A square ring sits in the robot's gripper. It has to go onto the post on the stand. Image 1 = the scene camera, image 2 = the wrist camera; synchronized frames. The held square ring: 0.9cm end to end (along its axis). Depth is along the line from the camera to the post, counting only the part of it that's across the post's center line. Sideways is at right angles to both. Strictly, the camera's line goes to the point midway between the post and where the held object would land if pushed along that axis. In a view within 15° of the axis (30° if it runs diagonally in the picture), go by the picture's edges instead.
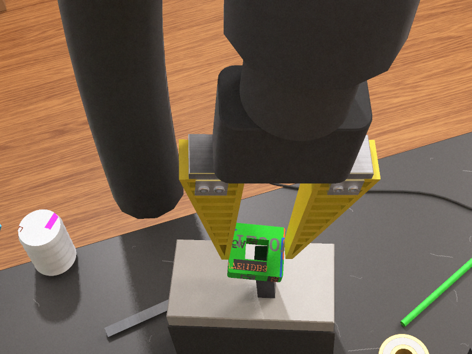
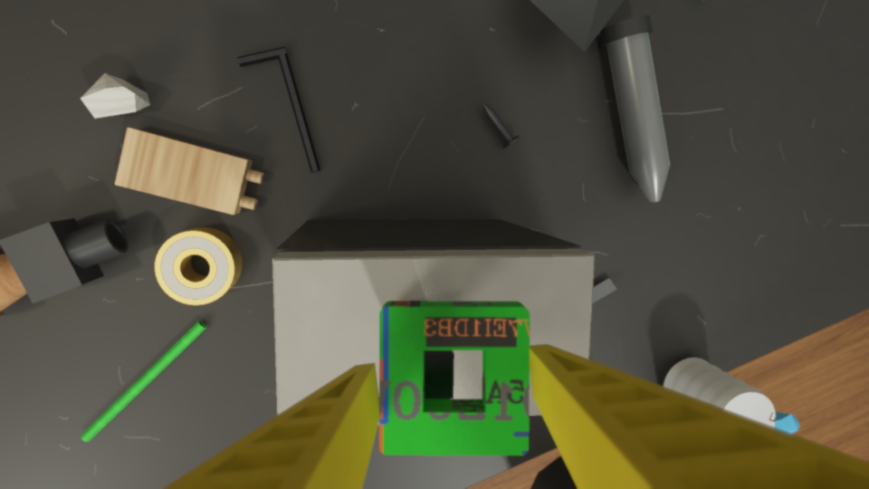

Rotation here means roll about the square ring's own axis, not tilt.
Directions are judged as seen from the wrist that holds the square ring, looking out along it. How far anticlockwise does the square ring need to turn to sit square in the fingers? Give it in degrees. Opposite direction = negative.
7
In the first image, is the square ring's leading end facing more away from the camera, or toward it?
Away
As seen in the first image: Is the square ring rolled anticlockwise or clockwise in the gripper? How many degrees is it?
Clockwise, 7°
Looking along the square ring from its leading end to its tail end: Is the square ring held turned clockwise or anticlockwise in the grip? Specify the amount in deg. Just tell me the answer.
Anticlockwise, 7°
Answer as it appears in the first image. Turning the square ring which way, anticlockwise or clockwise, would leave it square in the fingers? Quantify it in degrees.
Anticlockwise, 7°
